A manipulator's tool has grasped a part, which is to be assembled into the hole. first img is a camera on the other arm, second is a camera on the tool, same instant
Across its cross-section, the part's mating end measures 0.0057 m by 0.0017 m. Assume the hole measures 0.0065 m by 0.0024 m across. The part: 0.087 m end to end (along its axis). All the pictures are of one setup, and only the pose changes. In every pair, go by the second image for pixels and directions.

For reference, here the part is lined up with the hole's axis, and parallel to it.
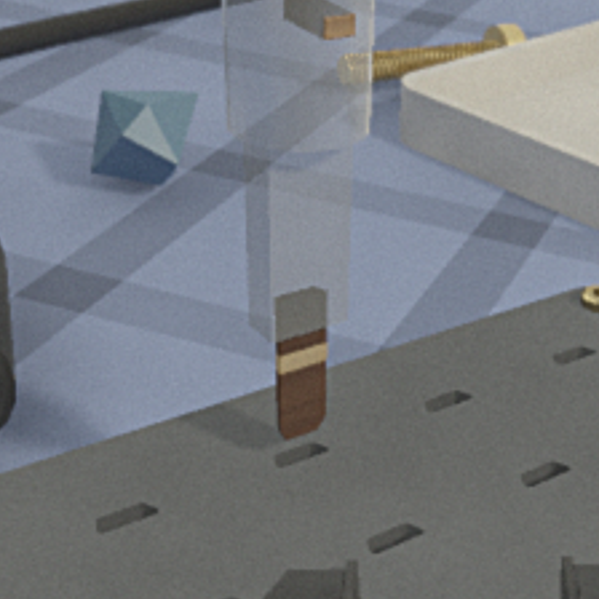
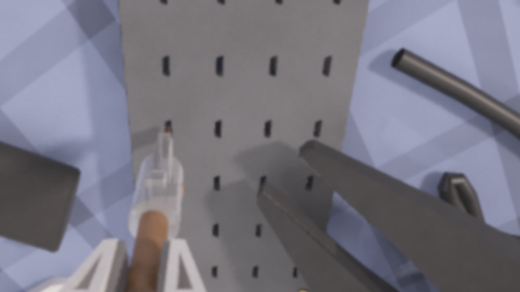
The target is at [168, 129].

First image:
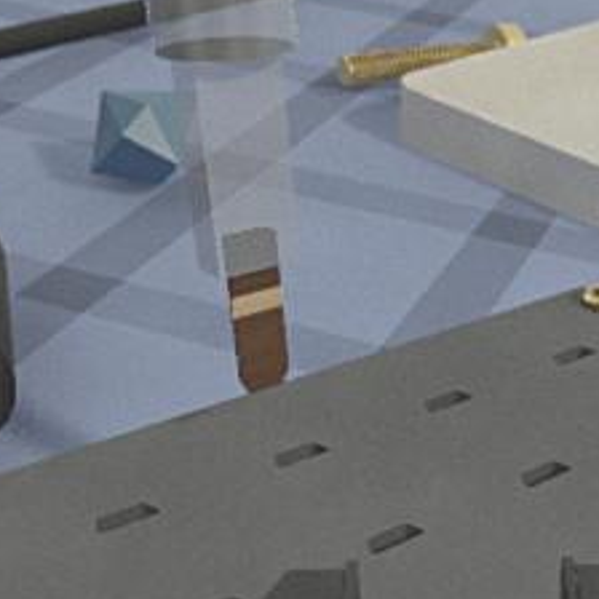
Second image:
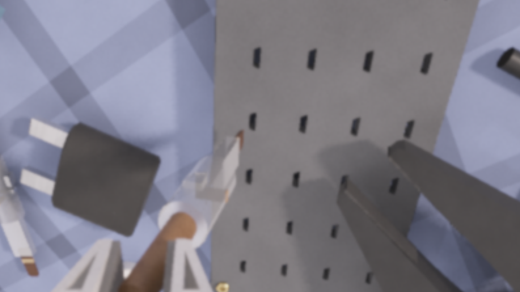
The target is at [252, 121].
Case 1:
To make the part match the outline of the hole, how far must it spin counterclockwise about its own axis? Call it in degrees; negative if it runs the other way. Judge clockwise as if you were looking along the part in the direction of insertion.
0

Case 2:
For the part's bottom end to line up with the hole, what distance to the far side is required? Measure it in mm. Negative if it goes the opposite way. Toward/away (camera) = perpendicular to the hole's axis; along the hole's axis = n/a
-2.8

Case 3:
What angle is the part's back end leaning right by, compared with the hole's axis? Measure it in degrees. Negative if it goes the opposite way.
-9

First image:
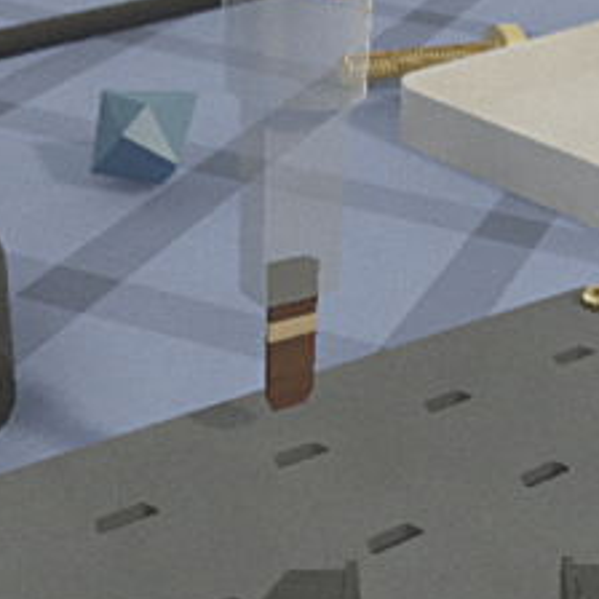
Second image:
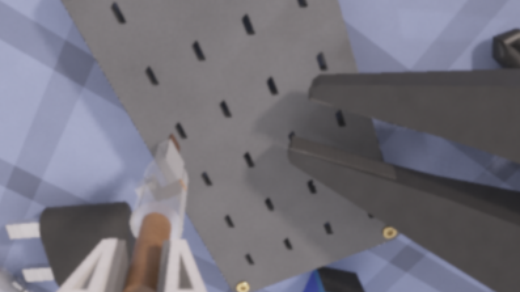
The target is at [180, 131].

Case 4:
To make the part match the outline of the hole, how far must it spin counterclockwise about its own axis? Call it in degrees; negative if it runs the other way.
-1

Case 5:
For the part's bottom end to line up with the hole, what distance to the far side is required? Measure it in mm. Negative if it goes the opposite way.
-1.3

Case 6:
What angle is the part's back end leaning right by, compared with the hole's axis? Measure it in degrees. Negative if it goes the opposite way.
-2

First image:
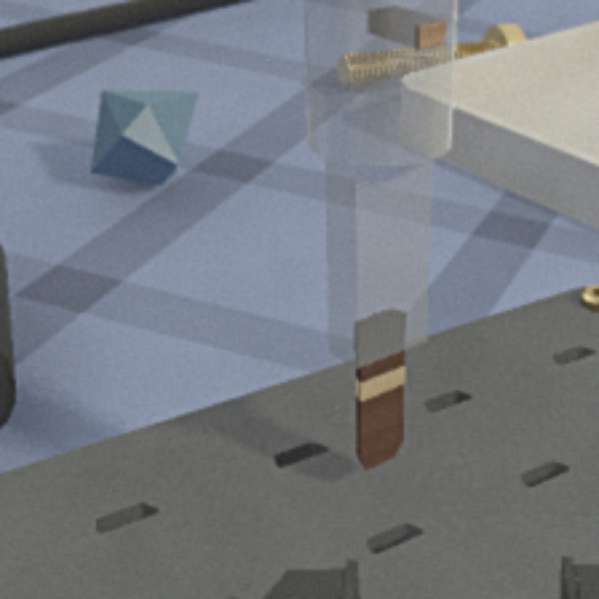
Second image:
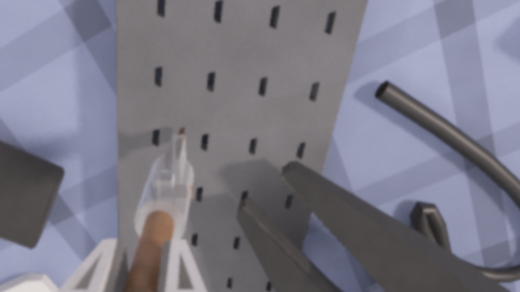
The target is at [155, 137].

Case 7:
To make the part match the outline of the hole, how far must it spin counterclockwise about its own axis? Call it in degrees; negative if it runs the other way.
-5

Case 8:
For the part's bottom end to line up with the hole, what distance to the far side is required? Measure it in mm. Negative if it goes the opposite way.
4.2

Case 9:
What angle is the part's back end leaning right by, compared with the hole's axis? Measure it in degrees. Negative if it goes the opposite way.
-3

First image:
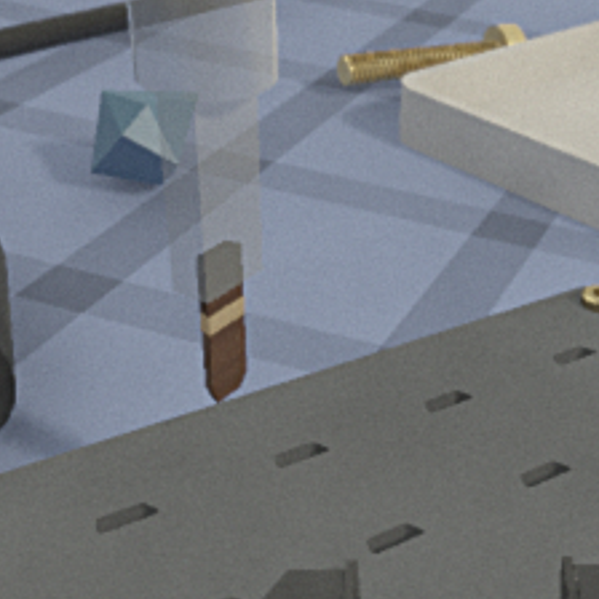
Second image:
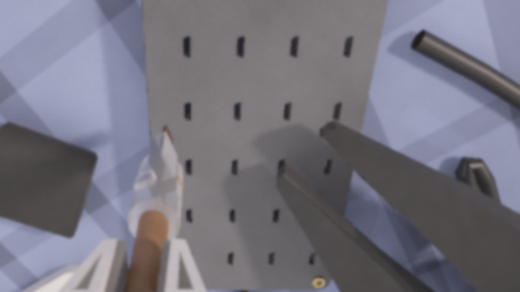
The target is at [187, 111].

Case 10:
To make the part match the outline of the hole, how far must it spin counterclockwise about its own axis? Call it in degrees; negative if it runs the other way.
-22

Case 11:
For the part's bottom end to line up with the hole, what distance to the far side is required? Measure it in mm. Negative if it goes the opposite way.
-5.6

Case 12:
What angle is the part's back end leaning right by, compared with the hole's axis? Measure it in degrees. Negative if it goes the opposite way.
0

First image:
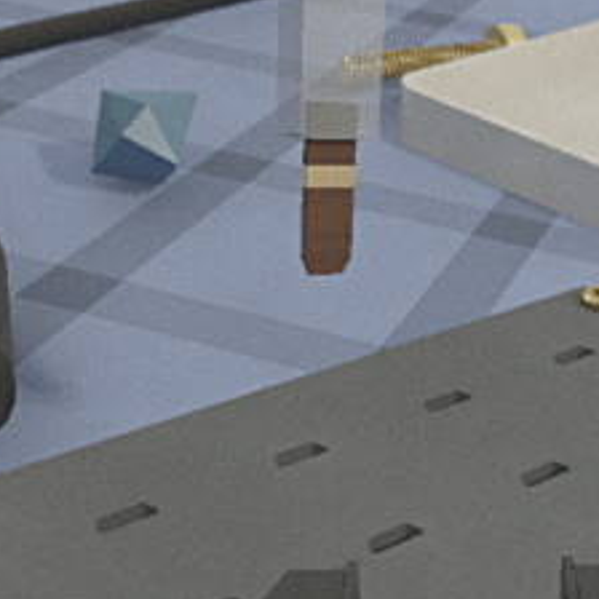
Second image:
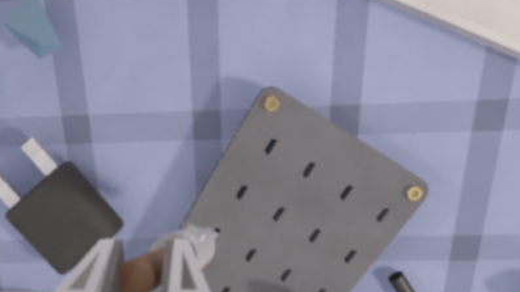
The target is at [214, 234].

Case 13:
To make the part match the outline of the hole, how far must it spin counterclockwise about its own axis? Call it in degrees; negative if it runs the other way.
1

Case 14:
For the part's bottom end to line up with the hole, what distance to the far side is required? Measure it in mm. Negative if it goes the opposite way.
5.1

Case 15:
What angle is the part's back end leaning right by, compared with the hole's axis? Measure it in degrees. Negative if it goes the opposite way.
-8
